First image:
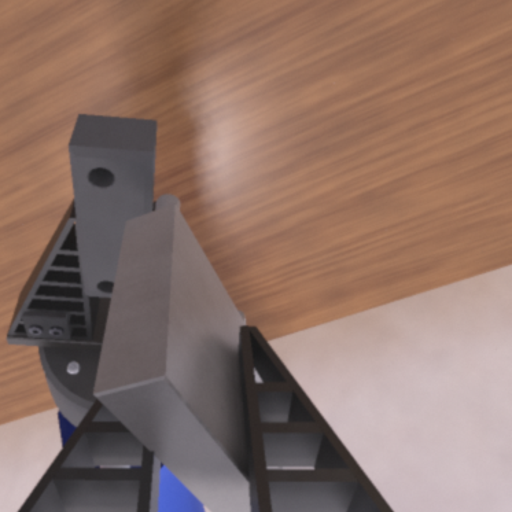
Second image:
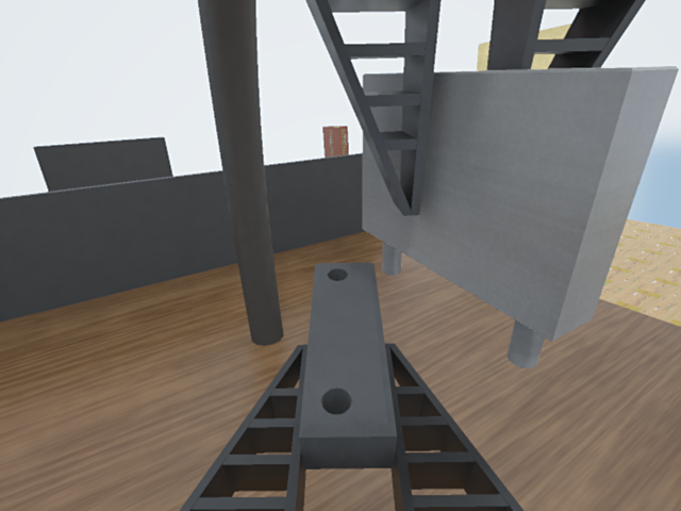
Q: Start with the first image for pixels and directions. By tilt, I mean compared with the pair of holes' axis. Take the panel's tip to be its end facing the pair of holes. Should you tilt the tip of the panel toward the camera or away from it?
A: toward
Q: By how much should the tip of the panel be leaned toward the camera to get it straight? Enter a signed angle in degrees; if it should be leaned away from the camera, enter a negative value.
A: 8°
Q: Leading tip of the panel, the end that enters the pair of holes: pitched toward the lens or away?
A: Away
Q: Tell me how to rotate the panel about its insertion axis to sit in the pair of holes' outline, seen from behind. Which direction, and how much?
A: Clockwise, 30 degrees
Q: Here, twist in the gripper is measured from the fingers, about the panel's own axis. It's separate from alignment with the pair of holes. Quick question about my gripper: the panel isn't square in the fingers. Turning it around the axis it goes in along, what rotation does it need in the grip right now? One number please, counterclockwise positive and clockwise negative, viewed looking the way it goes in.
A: -23°
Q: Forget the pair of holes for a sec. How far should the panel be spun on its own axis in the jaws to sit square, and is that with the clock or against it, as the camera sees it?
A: 23 degrees with the clock
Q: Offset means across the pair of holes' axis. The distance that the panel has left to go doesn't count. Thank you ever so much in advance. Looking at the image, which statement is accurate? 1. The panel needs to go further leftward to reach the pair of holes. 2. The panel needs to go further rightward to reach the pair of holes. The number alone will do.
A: 1
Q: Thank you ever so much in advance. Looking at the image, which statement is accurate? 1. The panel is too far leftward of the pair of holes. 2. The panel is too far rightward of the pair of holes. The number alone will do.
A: 2
